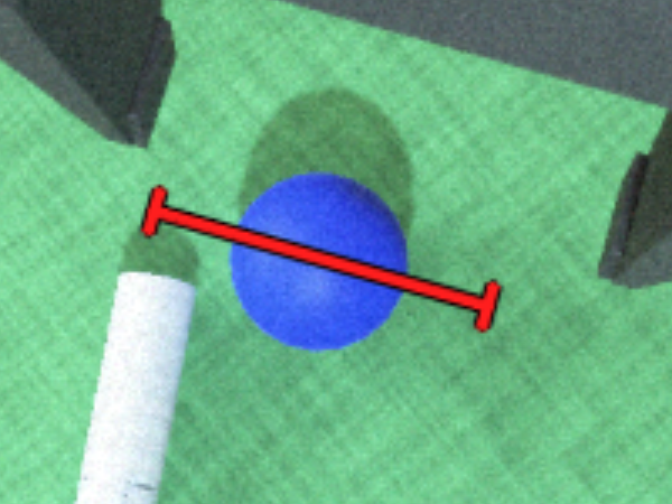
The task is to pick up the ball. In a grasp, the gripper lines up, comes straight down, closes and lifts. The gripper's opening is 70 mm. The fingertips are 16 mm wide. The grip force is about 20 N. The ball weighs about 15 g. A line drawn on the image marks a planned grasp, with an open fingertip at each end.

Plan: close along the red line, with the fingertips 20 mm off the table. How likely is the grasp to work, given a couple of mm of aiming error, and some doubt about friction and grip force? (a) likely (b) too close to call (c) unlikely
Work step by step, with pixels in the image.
Open fingertips: (154, 211) and (487, 306)
Way in: clear.
The fingers overlap it by 16 mm from their tips.
Width at the pads: 34 mm
Once gripped, the pads press on it about 10° from head-on.
Weight: about 15 g
Center of mass: (319, 261), 1 mm horizontally from the middle of where it's gripped
The pads can hold that.
Answer: a
